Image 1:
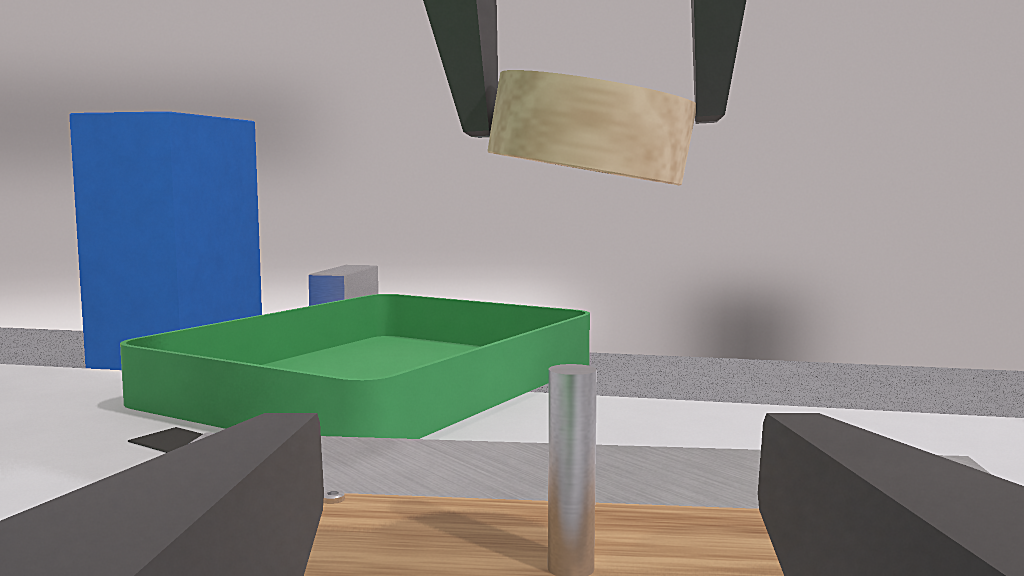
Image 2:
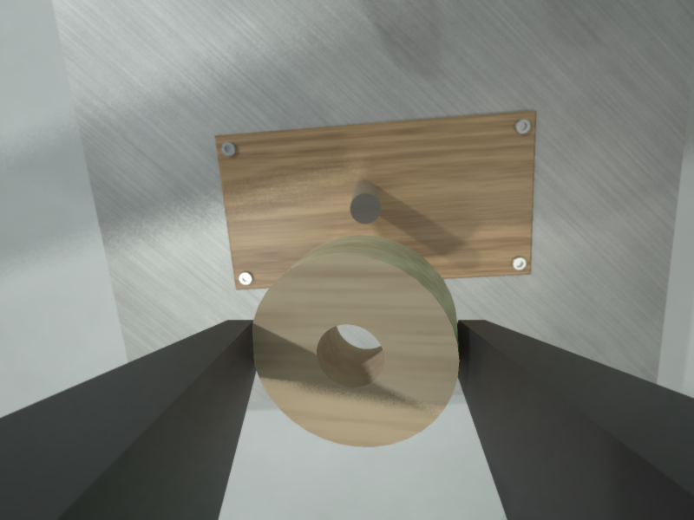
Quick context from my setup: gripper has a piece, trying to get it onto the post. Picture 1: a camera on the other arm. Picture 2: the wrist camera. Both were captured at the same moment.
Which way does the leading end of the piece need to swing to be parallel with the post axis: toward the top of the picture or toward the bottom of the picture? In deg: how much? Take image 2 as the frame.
down, 1.1°
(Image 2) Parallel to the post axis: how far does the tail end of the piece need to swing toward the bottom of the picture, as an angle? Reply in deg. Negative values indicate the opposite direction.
-1.1
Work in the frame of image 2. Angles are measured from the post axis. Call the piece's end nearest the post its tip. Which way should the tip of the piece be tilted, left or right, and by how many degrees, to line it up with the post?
Left, 9.6 degrees
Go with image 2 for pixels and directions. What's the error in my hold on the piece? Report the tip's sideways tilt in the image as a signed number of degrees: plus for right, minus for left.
9.6°
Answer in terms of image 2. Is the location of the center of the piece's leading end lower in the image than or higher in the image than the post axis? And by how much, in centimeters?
lower, 2.07 cm
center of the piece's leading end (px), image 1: (583, 169)
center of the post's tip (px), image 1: (572, 369)
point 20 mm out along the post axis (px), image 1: (573, 268)
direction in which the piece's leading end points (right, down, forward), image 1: [-0.17, 0.98, 0.14]
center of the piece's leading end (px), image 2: (364, 322)
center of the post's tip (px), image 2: (365, 208)
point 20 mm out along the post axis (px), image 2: (365, 220)
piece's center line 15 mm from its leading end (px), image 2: (351, 352)
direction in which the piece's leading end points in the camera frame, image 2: [0.22, -0.27, 0.94]
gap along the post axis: 3.92 cm
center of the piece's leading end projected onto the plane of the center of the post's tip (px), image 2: (365, 273)
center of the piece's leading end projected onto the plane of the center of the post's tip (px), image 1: (582, 348)
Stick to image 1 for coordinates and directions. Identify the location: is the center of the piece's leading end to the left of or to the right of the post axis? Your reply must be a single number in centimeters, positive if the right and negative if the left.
+0.19
